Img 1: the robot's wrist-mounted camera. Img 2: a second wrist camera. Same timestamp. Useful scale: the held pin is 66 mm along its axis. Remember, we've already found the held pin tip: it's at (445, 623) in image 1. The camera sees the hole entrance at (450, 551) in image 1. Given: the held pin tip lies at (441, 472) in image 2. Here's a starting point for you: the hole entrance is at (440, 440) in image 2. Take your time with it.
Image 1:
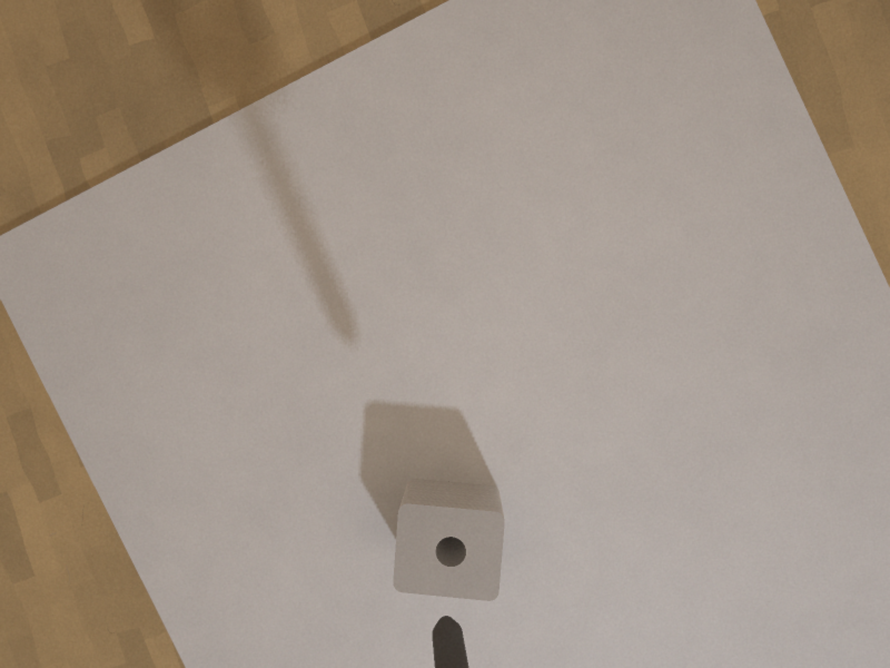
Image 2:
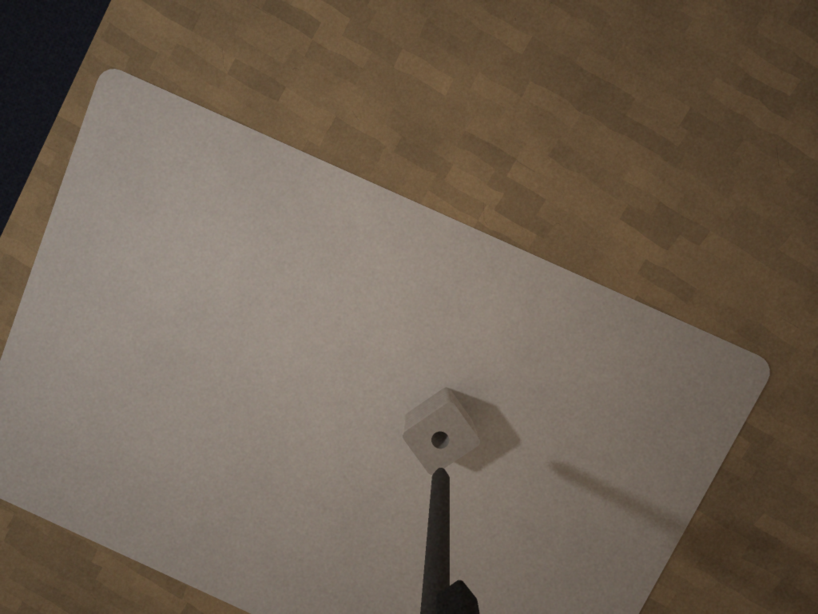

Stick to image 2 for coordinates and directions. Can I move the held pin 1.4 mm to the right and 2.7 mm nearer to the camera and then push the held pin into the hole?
No. That move goes the wrong way. Tilt the held pin's rear end 5 deg to the right and 3 deg nearer to the camera, pivoting on its leading end. Shift the held pin 1.4 mm to the right and 2.7 mm further from the camera. Then slide it straight in.
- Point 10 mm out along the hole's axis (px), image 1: (449, 567)
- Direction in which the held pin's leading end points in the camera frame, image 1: [-0.06, -0.05, 1.00]
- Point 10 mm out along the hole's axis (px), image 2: (441, 449)
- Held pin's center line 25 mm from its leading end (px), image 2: (439, 517)
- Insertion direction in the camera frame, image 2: [0.04, -0.07, 1.00]
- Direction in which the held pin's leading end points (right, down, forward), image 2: [0.13, -0.13, 0.98]
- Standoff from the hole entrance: 33.6 mm
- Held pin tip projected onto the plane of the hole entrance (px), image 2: (437, 435)
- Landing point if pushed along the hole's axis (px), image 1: (449, 561)
